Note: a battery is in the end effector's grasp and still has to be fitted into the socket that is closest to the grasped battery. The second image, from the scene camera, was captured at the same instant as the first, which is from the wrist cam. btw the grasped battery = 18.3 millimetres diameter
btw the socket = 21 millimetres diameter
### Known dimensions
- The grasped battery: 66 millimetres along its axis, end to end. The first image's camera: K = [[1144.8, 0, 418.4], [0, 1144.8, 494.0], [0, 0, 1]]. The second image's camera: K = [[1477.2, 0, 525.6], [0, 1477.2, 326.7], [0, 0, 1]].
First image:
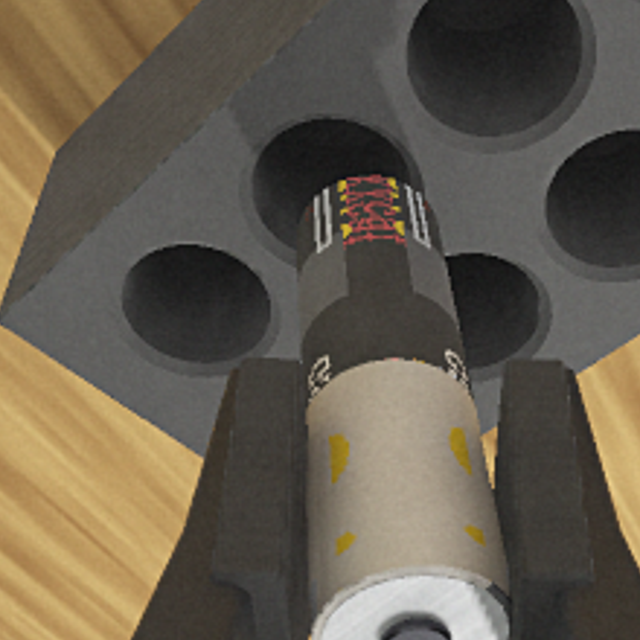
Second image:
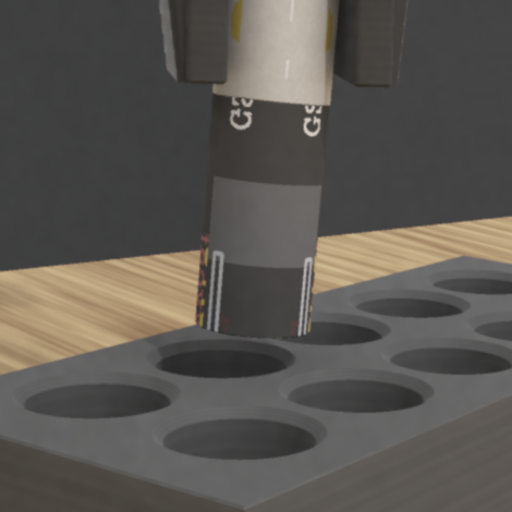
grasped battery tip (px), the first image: (368, 239)
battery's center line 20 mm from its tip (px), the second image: (262, 205)
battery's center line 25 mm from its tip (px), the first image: (382, 359)
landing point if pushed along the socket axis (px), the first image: (368, 214)
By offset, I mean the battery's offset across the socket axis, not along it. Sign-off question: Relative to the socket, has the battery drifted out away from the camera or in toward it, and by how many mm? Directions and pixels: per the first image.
Out away from the camera, 2 mm
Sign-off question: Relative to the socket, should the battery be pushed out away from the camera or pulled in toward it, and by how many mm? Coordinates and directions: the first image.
In toward the camera, 2 mm
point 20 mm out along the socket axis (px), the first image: (327, 293)
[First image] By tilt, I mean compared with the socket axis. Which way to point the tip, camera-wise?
Toward the camera.
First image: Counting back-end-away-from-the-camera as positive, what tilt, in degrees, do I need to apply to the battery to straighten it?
3 degrees
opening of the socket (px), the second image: (221, 357)
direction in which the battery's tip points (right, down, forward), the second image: [-0.11, 0.98, 0.17]
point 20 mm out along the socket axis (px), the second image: (222, 237)
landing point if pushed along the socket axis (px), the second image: (252, 361)
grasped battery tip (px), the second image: (252, 328)
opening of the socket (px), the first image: (332, 198)
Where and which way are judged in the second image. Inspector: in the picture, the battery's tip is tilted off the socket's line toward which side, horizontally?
Left
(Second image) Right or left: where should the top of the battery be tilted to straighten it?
left
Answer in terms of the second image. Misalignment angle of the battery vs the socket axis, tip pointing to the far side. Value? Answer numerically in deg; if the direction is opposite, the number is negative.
-3
